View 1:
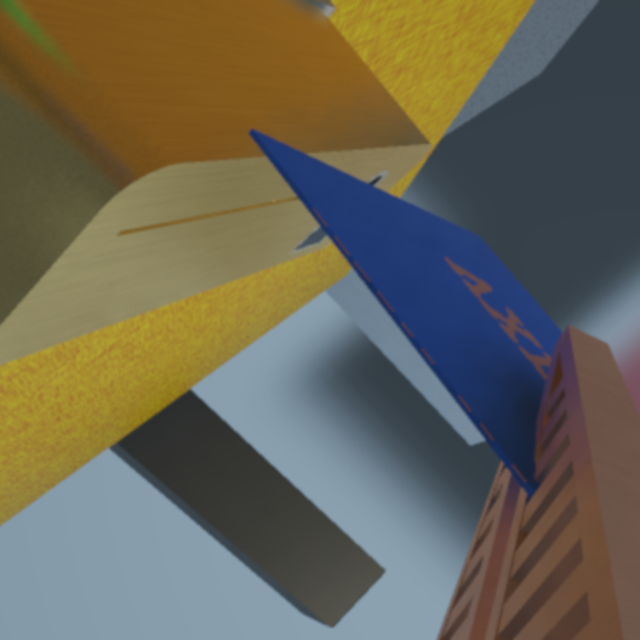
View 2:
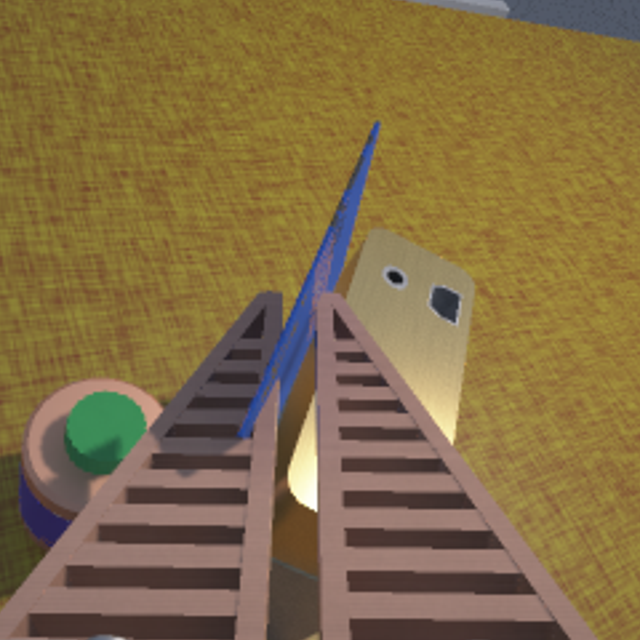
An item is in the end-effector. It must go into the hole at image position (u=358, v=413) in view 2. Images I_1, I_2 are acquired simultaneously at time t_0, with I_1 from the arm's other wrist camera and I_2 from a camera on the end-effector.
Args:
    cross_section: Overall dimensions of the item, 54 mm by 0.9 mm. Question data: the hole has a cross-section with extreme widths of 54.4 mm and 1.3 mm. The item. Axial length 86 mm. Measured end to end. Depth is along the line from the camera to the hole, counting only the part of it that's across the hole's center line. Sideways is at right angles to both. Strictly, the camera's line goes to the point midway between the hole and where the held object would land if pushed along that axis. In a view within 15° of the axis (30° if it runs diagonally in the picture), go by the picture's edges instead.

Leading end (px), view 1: (387, 194)
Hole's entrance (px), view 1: (230, 211)
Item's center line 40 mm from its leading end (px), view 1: (520, 354)
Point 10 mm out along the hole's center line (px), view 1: (273, 256)
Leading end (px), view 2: (304, 352)
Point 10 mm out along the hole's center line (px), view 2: (372, 398)
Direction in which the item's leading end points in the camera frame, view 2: [-0.01, 0.18, 0.98]
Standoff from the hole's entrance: 15.7 mm
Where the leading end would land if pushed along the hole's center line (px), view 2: (286, 379)
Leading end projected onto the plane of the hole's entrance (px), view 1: (321, 117)

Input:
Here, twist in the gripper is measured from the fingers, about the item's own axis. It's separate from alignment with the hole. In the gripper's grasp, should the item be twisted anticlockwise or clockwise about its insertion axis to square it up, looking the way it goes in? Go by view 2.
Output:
Anticlockwise

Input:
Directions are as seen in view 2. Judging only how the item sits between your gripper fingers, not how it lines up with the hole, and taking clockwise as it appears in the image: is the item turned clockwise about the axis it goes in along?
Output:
Yes

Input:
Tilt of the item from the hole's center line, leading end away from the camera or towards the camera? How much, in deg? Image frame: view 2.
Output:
Away, 33°
